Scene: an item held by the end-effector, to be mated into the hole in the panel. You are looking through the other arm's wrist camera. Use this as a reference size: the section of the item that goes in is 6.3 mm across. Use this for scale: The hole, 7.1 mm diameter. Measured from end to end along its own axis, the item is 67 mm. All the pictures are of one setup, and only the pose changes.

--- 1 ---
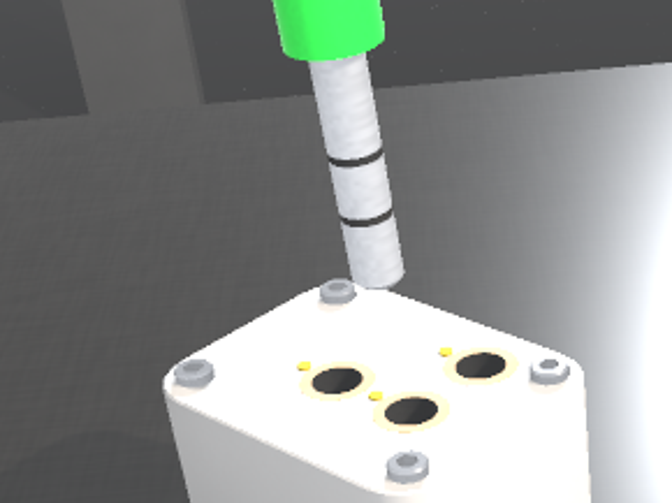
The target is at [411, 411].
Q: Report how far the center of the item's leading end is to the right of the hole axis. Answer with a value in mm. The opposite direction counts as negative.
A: -1.8
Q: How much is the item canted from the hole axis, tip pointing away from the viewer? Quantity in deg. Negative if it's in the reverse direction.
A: 1
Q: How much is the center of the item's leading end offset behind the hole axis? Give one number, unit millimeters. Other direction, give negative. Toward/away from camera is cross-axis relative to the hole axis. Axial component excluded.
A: -0.7
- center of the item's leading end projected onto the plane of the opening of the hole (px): [398, 415]
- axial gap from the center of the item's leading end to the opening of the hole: 19.3 mm

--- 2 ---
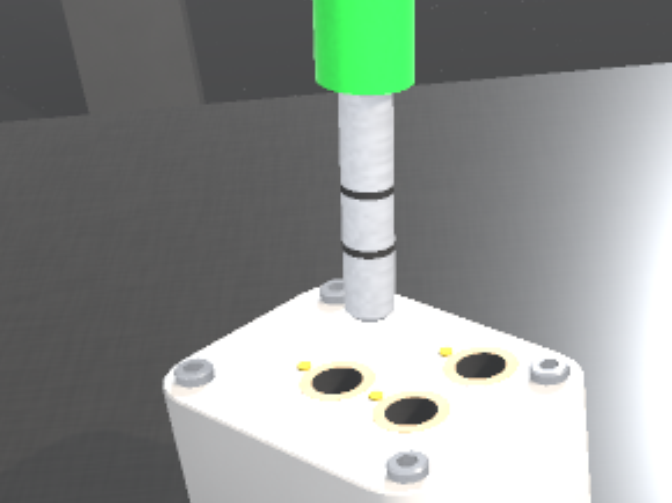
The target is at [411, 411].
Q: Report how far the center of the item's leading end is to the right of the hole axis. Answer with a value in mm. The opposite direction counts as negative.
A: -3.5
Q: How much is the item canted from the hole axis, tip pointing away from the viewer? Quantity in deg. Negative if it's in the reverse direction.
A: -1
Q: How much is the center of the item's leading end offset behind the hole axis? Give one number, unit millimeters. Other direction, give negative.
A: 2.2
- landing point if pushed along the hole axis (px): [383, 406]
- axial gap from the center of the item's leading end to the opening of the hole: 13.6 mm

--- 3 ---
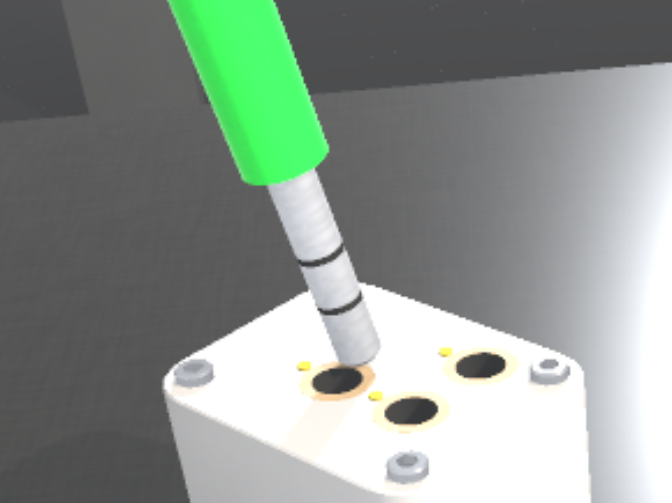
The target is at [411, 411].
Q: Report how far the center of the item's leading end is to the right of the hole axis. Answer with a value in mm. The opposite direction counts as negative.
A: -5.5
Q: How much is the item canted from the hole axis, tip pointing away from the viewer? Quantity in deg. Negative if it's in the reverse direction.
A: 2
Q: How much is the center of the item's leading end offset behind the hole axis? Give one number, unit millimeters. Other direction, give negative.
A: 14.5
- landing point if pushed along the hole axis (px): [362, 361]
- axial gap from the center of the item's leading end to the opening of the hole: 0.8 mm
